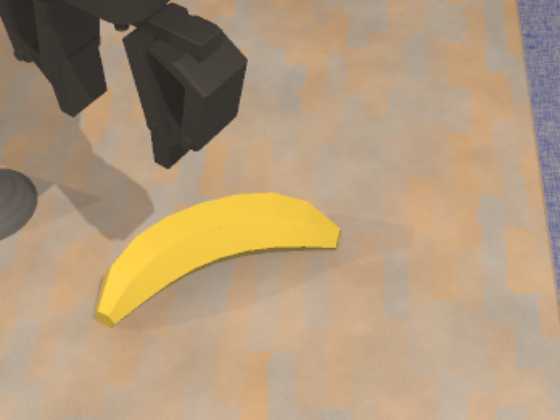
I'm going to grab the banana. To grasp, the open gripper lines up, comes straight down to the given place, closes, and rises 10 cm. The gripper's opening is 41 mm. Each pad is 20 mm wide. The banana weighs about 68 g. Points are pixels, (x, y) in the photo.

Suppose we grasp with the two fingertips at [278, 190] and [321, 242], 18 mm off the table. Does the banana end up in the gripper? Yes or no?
No
